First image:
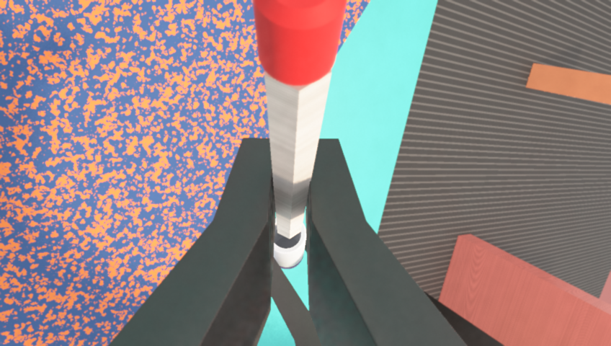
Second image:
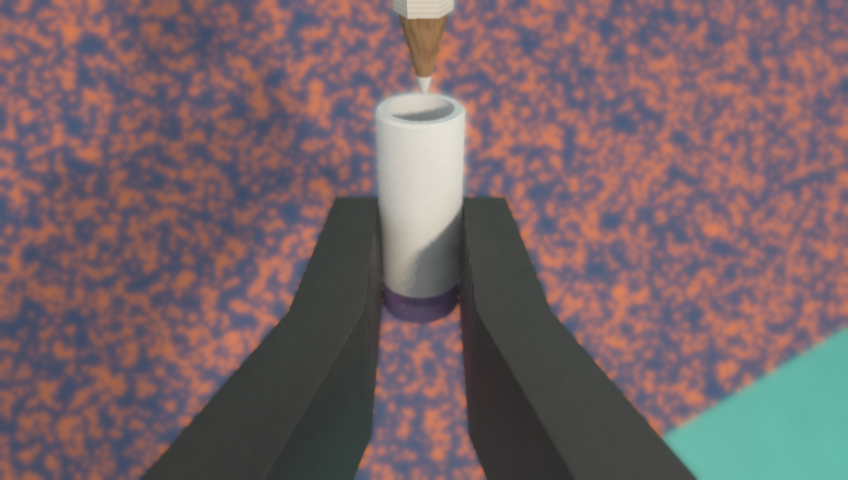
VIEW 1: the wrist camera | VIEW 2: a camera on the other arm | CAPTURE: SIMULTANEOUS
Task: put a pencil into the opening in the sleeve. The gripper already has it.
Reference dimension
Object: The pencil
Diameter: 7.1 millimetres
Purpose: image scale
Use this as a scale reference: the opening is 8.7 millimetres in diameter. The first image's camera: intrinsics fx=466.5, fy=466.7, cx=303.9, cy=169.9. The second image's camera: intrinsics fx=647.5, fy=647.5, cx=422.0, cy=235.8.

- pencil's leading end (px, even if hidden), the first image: [288, 232]
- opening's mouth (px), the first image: [286, 233]
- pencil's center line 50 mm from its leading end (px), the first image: [290, 184]
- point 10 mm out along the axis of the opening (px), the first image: [285, 225]
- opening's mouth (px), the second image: [420, 107]
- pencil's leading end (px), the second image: [424, 94]
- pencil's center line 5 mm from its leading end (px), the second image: [423, 54]
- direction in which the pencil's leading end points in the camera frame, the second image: [0.01, 0.81, 0.58]
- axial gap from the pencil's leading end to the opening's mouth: 2.0 mm
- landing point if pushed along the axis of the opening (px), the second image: [424, 108]
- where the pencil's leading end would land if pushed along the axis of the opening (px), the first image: [288, 233]
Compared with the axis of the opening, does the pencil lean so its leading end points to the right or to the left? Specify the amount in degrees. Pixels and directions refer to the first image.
left, 1 deg
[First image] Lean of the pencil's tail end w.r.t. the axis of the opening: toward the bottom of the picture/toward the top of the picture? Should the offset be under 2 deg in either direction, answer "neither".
down
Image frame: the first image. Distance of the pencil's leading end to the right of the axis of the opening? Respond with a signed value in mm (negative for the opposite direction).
+0.7
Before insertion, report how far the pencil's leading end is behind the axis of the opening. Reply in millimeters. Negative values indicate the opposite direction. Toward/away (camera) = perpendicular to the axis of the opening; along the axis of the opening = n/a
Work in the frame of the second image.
-0.4
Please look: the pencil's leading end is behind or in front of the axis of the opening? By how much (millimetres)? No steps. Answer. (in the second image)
in front, 0.4 mm
